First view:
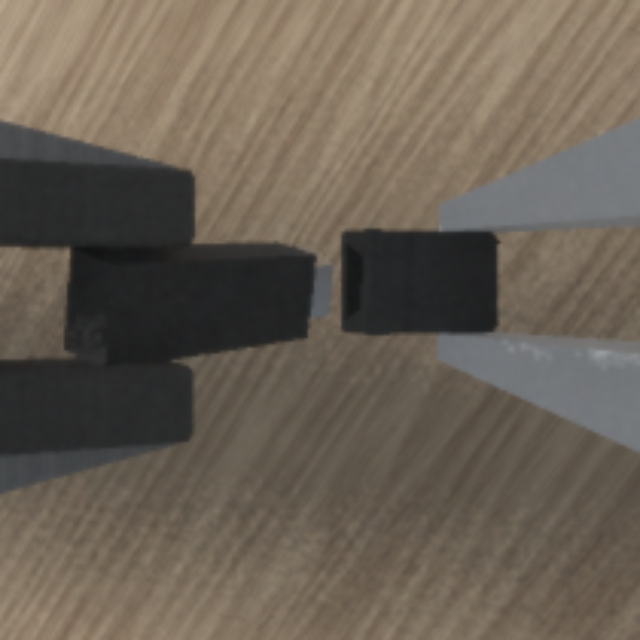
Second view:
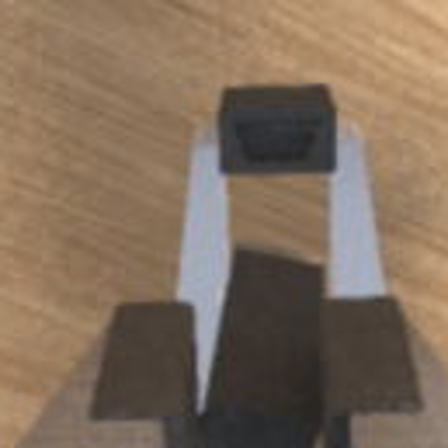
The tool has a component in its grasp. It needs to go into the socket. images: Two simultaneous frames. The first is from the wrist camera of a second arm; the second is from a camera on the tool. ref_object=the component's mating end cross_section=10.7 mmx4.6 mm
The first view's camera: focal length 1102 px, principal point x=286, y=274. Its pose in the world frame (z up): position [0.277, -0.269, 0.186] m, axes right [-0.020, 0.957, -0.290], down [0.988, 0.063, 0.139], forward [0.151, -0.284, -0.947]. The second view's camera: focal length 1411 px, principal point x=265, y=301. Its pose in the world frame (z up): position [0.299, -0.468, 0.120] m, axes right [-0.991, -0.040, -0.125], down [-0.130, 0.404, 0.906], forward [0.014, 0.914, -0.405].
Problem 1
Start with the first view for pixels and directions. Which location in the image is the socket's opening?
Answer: x=353, y=281
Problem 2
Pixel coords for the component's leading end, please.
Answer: x=320, y=286
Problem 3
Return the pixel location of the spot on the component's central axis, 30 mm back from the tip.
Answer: x=133, y=304
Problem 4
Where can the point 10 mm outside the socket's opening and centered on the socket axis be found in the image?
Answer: x=292, y=281
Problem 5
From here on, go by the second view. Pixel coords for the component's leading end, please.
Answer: x=275, y=261
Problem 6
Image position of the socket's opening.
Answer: x=277, y=141
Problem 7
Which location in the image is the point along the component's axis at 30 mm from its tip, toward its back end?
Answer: x=260, y=407
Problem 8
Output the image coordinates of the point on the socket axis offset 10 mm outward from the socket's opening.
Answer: x=278, y=154
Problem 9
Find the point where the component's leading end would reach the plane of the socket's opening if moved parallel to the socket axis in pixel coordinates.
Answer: x=275, y=239
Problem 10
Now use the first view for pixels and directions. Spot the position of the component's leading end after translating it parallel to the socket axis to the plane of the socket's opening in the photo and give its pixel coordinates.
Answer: x=396, y=286
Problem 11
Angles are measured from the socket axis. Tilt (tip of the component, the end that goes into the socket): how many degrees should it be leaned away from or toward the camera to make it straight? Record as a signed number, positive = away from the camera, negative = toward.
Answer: -17.9°
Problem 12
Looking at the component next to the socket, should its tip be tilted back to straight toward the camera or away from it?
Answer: Its tip should be tilted back toward the camera.
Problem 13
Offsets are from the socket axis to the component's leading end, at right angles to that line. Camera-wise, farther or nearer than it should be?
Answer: Nearer
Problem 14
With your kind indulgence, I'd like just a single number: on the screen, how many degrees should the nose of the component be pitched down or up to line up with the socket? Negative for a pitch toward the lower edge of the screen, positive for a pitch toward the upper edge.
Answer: -4.0°
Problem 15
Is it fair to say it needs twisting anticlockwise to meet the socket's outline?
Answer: Yes
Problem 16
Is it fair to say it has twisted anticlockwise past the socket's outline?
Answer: No
